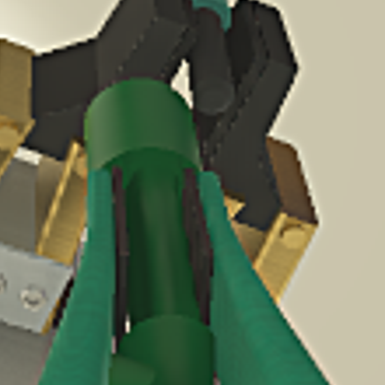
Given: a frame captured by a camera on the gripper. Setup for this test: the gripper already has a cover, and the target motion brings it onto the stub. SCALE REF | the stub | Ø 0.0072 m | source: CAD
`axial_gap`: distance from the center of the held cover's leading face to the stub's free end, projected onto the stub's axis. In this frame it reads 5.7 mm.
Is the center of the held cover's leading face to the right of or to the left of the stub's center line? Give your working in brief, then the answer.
Leading end at (138, 123), stub at (213, 100)
Gap along the axis ≈ 5.7 mm
Pushed straight on, it lands at (136, 103)
Its miss has a component of 76.3 px to the left
Scale that way ≈ 6.2 px/mm
Offset = 76.3 / 6.2 = 12.3 mm
So: left
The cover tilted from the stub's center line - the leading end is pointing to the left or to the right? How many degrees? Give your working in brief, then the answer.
Leading end at (138, 123)
50 mm back along its center line: (167, 347)
If it were straight, that would be at (152, 357)
The difference has a component of 16.2 px to the right
At about 8.07 px/mm, that's 16.2 / 8.07 = 2.0 mm
Its rear end leans asin(2.0 / 50) = 2° that way, so its leading end points to the left
So: 2 degrees left
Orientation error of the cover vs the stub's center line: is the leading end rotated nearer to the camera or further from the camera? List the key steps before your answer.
If it were straight, the cover would be seen about 36° from end-on
It's seen about 34° from end-on
Its rear end leans 36 - 34 = 2° nearer to the camera, so its leading end points further from the camera
So: further
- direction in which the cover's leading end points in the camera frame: [-0.02, -0.55, 0.84]
